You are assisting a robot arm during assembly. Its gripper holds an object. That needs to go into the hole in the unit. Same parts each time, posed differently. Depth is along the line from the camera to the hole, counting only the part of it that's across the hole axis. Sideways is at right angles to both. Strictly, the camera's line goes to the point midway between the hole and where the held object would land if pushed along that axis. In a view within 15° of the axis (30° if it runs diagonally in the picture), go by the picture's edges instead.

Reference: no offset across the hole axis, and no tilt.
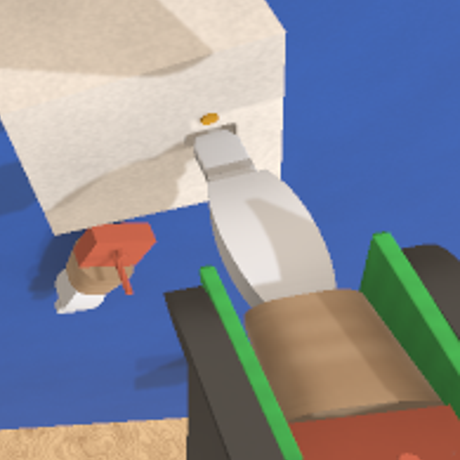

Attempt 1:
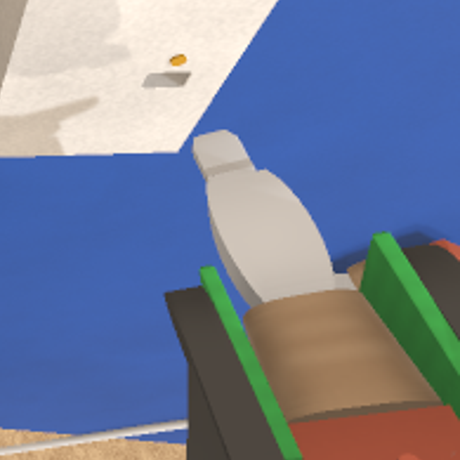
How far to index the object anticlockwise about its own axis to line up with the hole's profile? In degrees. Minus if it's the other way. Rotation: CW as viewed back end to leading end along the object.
-23.4
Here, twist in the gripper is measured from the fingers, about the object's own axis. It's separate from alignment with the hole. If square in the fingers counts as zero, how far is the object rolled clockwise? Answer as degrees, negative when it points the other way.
0.0
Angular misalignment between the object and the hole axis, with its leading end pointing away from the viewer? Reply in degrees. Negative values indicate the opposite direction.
-1.9
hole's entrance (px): [165, 80]

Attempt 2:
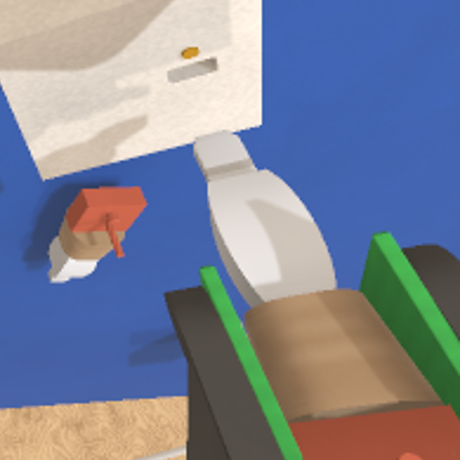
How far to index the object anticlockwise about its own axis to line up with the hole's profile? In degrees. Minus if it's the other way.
0.2
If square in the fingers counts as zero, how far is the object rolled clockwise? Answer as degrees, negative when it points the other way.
0.2
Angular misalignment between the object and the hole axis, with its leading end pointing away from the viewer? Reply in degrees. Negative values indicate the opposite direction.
0.0
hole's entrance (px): [191, 71]

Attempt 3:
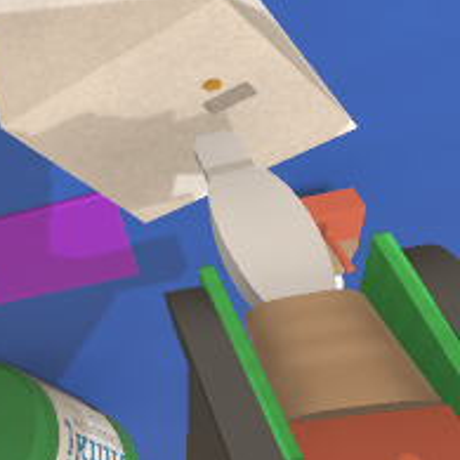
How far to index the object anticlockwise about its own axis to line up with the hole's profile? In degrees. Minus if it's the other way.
22.6
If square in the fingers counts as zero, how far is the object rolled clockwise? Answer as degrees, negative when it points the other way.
0.0
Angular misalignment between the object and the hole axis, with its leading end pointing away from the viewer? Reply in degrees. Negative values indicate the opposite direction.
-5.1
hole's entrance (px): [229, 99]

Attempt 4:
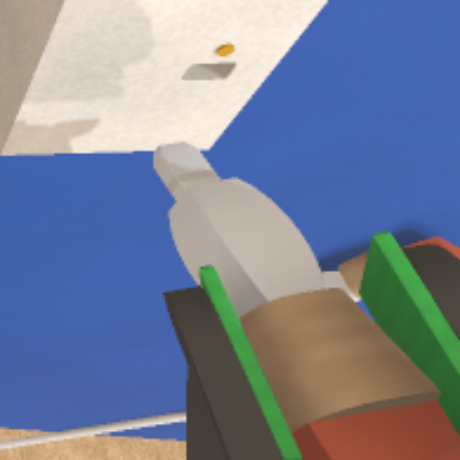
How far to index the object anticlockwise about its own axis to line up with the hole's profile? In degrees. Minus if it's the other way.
0.8
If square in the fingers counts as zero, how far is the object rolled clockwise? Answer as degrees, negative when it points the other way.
26.4
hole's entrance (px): [208, 72]

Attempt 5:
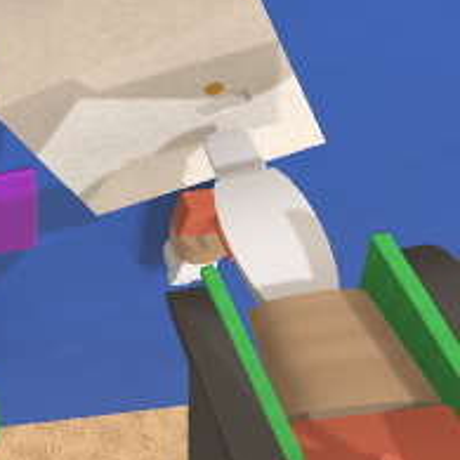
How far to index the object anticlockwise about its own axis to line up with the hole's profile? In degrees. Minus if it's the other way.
6.3
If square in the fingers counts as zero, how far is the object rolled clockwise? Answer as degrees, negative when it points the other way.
-5.7
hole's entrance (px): [223, 104]

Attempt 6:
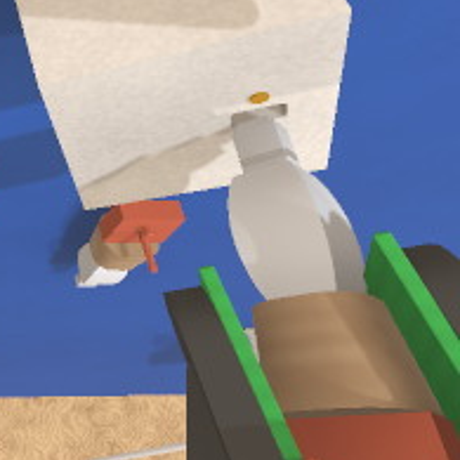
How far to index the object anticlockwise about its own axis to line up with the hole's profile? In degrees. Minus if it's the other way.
-26.3
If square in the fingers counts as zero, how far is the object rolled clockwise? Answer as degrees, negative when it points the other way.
-26.5
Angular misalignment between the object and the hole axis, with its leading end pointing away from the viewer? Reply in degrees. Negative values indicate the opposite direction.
-0.8
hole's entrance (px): [258, 115]

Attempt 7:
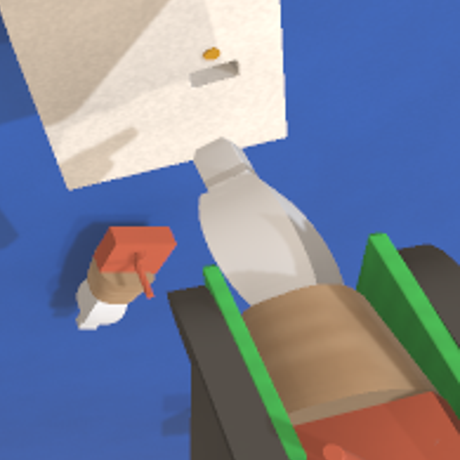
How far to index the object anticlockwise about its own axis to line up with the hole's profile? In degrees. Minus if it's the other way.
-24.5
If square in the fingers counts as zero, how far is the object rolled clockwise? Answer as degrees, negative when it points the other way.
-24.5
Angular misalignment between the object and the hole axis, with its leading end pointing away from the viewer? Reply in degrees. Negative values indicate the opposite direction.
0.0
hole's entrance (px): [214, 75]
